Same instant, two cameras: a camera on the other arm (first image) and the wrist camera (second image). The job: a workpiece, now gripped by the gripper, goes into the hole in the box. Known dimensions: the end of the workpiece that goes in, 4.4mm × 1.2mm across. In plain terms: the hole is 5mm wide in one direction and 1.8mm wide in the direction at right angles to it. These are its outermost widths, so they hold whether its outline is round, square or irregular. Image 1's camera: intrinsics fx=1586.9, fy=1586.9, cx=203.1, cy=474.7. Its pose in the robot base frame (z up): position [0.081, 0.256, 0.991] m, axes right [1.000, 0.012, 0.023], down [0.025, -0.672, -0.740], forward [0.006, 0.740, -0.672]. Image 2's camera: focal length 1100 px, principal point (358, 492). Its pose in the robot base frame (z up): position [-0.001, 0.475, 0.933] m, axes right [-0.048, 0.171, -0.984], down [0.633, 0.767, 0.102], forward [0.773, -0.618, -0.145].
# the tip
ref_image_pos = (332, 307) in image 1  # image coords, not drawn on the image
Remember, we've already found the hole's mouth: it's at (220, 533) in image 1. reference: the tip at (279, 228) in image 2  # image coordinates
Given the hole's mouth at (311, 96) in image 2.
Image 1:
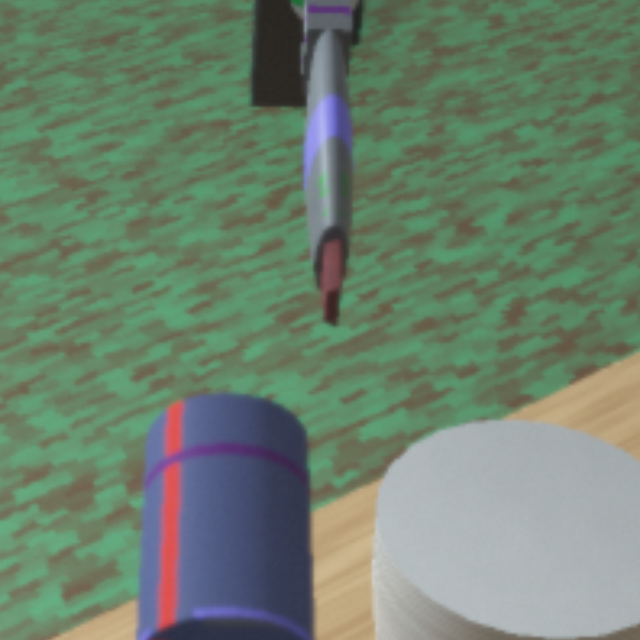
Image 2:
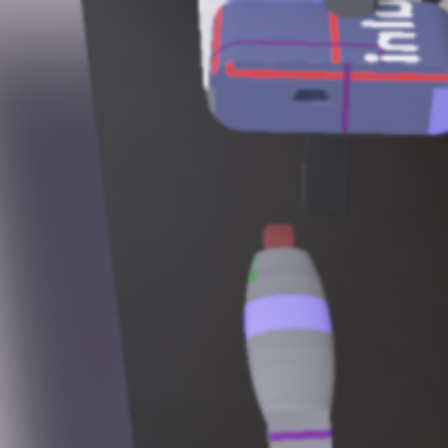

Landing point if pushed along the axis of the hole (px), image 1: (342, 493)
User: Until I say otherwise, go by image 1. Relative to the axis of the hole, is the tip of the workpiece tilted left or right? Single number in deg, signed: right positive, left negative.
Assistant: -1.4
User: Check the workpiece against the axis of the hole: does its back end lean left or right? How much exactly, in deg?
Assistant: 1.4° right
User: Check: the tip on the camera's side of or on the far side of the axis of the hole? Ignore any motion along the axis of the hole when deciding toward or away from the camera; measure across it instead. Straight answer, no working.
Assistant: Camera's side
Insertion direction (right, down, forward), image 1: [-0.02, 0.76, -0.65]
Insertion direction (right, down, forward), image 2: [-0.05, -0.77, 0.63]
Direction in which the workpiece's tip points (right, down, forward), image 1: [-0.04, 0.72, -0.70]
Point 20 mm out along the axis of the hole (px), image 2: (315, 182)
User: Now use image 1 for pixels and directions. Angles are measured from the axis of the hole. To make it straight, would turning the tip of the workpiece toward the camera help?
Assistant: No
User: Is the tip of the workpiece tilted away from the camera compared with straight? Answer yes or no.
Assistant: no
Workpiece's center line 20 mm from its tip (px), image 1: (328, 156)
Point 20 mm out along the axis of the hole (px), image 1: (222, 335)
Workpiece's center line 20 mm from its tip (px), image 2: (289, 332)
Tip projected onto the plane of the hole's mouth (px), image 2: (278, 148)
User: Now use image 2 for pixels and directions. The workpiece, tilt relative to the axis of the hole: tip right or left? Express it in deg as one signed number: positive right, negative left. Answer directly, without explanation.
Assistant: -3.4
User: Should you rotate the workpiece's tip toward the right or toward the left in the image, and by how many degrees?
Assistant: Toward the right, 3.4°
